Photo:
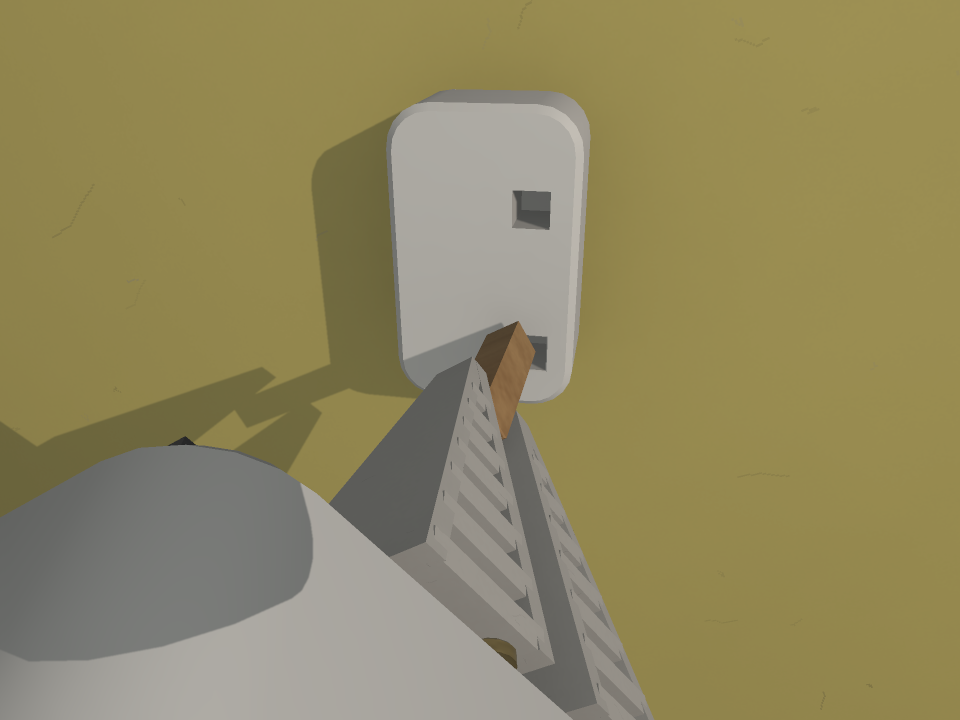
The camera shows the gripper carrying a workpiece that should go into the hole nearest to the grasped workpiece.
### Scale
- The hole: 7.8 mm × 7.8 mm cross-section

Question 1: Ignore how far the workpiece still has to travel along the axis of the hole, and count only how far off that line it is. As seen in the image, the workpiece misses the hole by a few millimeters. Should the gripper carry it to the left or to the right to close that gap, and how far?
To the right, 3.8 mm
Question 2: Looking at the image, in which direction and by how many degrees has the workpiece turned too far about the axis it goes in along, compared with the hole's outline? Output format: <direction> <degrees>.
counterclockwise 29
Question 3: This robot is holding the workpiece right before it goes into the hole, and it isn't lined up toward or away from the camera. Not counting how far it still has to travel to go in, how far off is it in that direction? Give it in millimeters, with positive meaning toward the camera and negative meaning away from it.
+2.7 mm
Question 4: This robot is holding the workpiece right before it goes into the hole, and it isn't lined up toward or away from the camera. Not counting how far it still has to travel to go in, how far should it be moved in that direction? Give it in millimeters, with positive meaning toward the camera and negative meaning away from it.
-2.7 mm
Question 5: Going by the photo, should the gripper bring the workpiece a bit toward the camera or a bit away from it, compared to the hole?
A bit away from the camera, 2.7 mm.
